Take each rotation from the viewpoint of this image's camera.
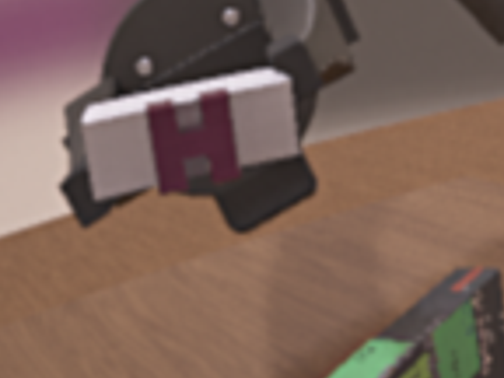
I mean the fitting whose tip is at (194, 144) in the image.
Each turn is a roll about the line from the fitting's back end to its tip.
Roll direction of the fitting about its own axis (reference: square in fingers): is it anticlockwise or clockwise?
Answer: Clockwise
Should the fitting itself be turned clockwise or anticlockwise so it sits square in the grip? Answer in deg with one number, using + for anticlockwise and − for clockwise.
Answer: +19
